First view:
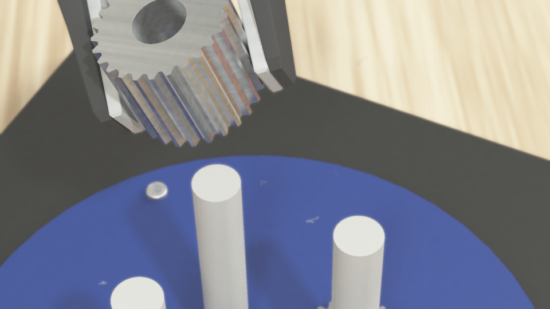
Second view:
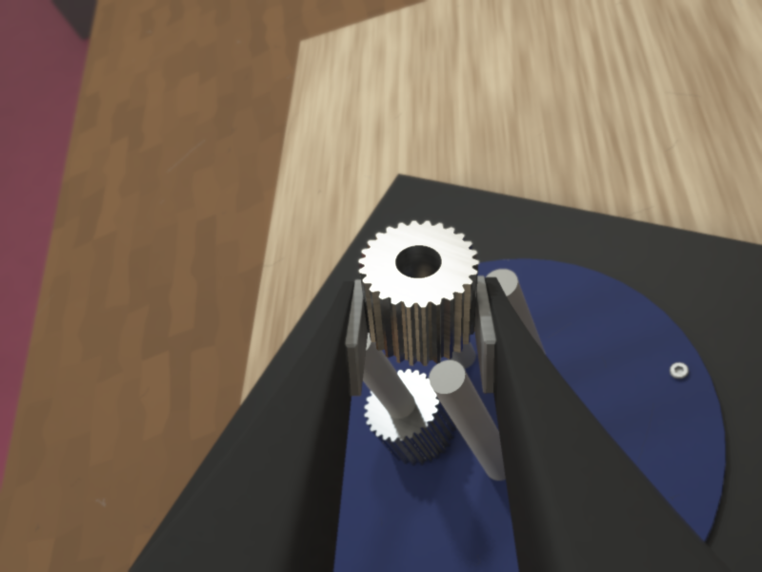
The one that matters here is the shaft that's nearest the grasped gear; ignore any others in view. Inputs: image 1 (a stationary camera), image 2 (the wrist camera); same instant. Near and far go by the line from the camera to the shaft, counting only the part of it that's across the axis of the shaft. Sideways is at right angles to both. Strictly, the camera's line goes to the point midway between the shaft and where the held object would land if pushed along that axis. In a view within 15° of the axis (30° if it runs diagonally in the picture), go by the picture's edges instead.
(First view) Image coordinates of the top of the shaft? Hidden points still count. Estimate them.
(216, 182)

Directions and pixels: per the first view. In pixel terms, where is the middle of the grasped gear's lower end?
(199, 89)

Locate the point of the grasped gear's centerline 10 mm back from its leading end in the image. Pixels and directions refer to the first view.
(179, 55)

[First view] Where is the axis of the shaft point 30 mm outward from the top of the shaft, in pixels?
(207, 73)

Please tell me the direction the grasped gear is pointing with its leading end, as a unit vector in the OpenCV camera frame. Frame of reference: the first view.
[0.30, 0.55, 0.78]

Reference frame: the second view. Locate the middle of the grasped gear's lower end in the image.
(420, 321)

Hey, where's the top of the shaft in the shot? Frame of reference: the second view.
(446, 376)

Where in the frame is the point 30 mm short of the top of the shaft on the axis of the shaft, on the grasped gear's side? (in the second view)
(408, 312)

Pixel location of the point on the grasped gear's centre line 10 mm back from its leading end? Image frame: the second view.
(419, 292)

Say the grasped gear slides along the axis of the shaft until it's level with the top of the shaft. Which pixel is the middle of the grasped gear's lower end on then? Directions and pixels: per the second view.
(452, 376)

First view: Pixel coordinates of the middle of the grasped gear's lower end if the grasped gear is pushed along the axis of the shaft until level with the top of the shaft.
(207, 182)

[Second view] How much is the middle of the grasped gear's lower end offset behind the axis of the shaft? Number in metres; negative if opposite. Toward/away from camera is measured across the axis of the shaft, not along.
-0.0009

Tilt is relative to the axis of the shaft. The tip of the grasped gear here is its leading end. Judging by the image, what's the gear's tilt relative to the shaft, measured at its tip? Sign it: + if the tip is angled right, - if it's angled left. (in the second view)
-17.5°

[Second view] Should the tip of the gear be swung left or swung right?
It should be swung right.

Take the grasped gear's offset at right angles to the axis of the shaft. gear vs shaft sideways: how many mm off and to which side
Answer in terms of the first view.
1.6 mm, left
